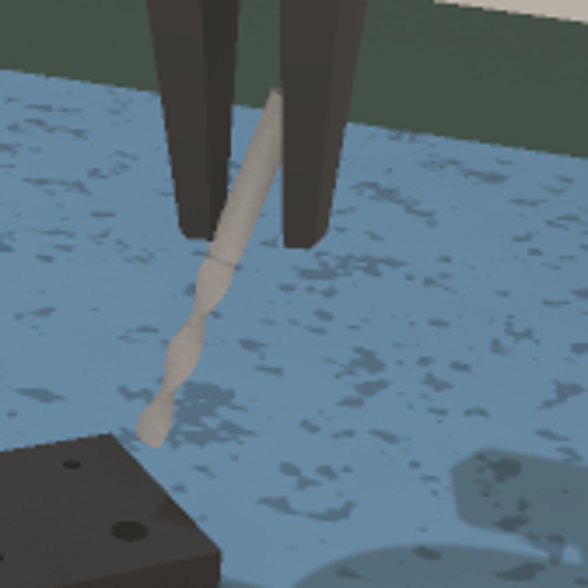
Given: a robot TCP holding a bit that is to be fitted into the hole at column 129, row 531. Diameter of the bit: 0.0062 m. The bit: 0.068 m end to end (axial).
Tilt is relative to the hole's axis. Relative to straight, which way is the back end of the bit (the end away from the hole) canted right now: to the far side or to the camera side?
Far side
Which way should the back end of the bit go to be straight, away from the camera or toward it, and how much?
Toward the camera, 5.6 degrees.
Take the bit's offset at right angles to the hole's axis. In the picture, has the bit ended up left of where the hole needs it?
No
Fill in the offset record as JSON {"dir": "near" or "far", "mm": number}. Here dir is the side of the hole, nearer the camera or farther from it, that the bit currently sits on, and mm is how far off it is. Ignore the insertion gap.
{"dir": "far", "mm": 9.9}
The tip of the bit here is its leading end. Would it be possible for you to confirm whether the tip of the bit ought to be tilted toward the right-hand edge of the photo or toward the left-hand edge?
It ought to be tilted toward the right-hand edge.
